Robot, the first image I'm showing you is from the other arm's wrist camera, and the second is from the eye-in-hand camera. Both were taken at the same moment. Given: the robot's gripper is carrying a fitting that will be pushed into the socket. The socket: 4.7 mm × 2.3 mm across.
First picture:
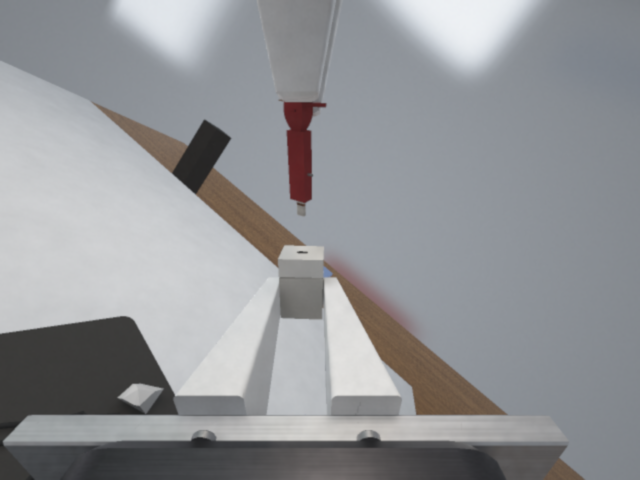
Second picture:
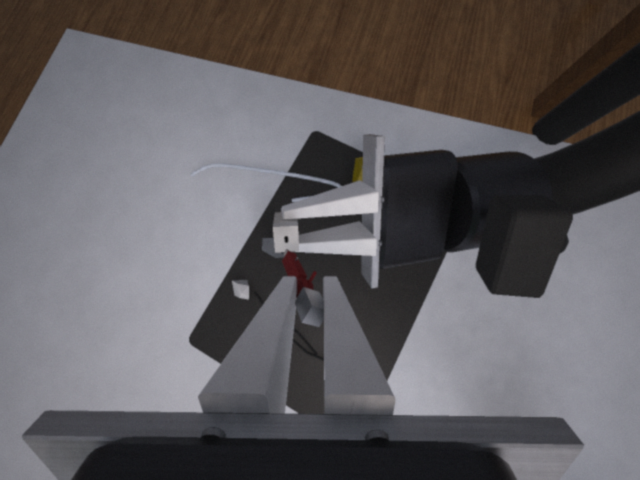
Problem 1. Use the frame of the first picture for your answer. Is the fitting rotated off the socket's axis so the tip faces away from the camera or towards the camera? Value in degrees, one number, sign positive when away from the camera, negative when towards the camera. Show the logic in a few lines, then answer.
If it were straight, the fitting would be seen about 77° from end-on
It's seen about 64° from end-on
Its back end leans 77 - 64 = 13° towards the camera, so its tip points away from the camera
So: 13
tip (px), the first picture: (301, 215)
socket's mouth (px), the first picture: (302, 252)
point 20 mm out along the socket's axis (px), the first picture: (301, 207)
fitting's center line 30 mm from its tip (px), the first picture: (299, 139)
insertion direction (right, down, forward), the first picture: [-0.01, 0.95, 0.32]
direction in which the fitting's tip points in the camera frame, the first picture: [0.00, 0.86, 0.51]
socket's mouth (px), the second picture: (286, 239)
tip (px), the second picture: (286, 251)
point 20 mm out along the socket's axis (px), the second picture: (286, 253)
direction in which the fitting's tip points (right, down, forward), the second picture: [-0.30, -0.39, 0.87]
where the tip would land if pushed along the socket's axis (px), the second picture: (286, 239)
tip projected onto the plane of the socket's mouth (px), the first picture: (301, 252)
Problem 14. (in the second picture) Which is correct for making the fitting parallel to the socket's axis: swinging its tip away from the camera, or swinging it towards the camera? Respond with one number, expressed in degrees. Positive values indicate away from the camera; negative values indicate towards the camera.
-1
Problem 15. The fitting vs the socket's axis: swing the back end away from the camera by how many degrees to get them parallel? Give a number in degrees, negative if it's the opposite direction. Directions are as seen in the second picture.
1
